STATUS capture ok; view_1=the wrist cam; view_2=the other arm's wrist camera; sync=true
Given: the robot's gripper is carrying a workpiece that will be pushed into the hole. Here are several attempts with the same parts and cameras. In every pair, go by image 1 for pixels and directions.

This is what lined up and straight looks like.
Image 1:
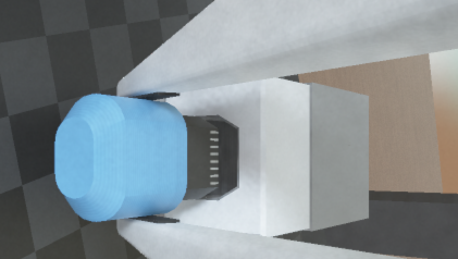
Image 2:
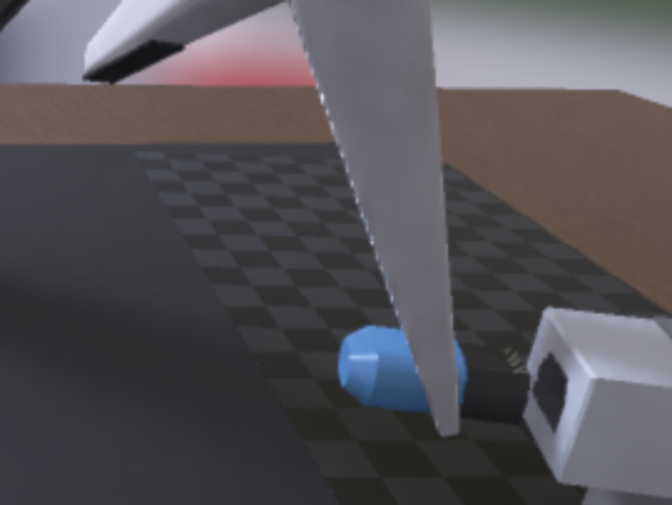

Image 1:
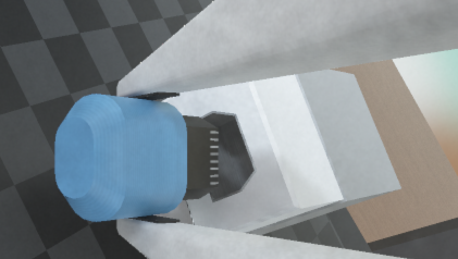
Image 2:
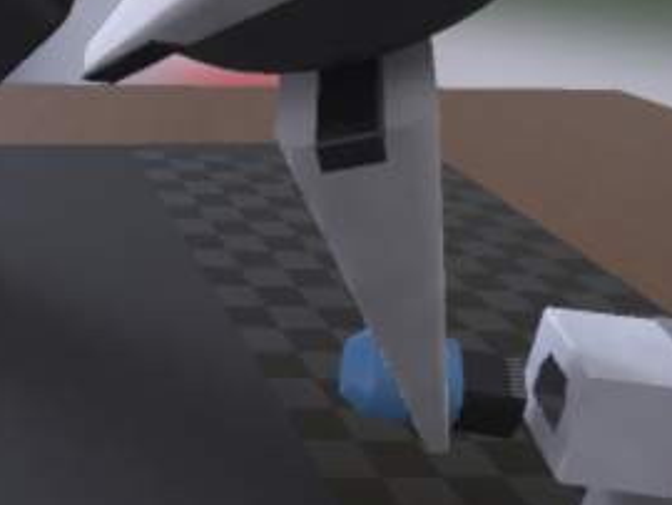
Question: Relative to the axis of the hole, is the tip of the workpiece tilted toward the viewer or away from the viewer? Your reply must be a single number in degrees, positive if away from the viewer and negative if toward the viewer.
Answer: 1

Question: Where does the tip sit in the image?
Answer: (195, 157)

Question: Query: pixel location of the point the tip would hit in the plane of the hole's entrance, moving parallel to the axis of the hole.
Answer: (212, 156)

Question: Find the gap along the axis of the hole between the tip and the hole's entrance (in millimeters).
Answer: 8 mm

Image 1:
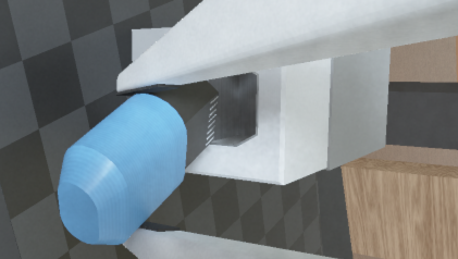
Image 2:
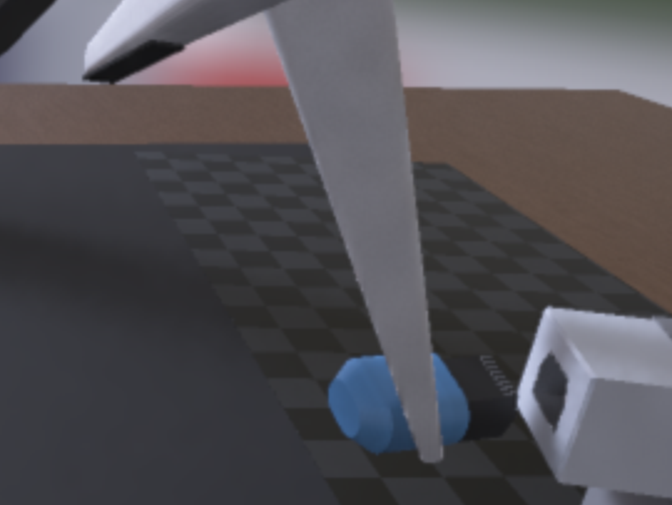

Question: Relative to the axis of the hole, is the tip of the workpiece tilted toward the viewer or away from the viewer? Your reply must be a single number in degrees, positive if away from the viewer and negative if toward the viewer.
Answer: -6

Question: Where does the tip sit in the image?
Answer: (192, 107)

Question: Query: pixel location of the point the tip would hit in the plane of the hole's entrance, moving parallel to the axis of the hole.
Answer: (221, 102)

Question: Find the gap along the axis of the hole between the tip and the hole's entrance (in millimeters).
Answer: 14 mm

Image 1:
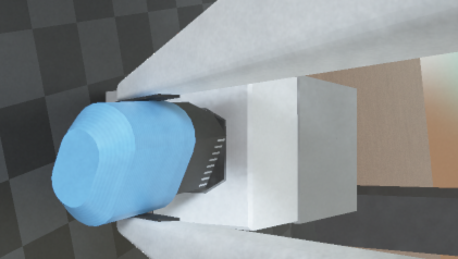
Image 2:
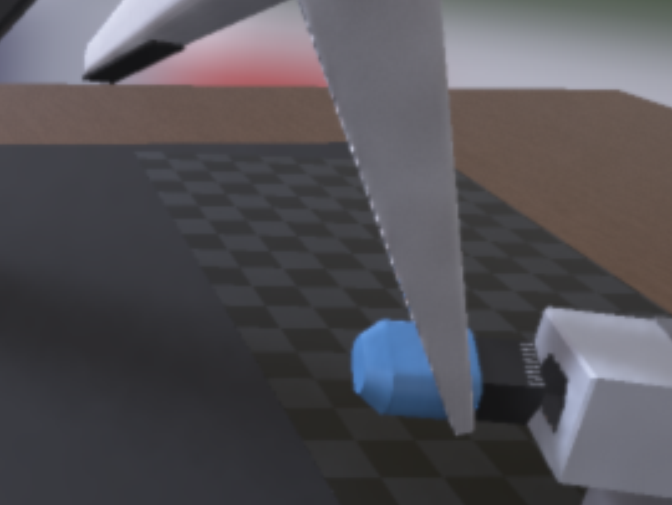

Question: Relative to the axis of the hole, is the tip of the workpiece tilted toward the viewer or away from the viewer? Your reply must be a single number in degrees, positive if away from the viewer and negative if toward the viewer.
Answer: 0

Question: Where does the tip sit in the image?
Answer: (195, 149)

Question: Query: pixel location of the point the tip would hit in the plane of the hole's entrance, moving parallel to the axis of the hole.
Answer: (207, 149)

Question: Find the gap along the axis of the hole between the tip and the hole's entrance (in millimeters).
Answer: 6 mm
